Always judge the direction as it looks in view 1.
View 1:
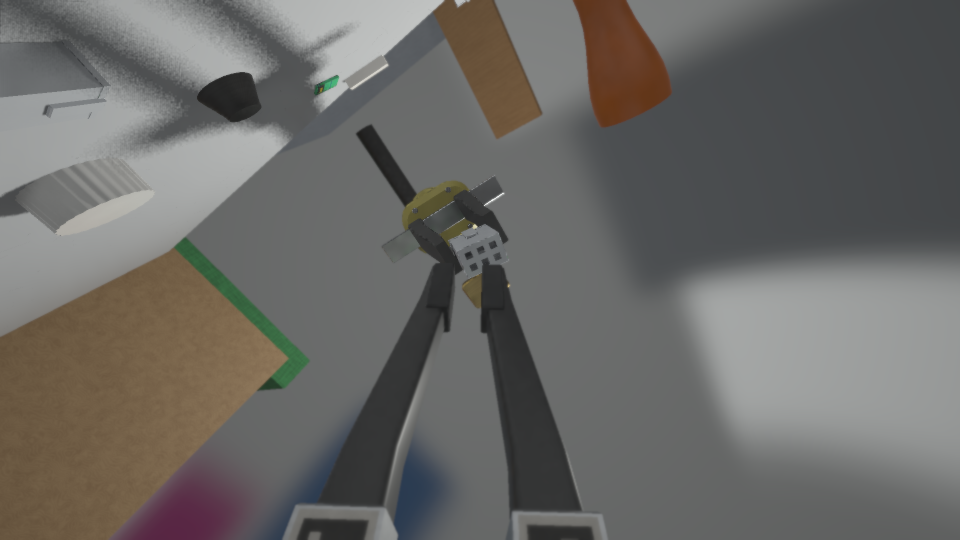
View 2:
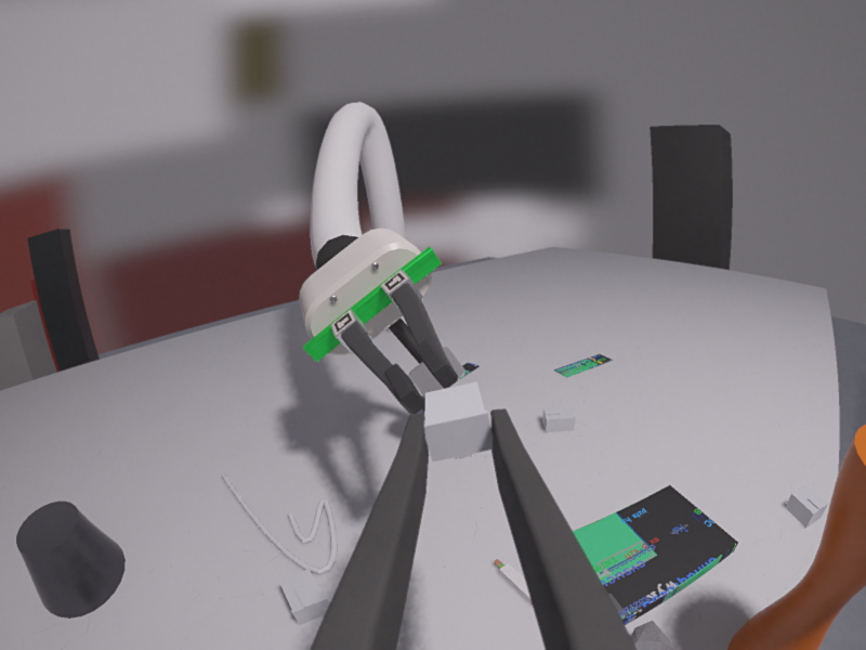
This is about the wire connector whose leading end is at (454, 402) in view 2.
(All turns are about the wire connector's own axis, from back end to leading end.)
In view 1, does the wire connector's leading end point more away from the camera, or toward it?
toward

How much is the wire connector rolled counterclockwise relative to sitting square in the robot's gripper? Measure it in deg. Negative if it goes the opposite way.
-8.7
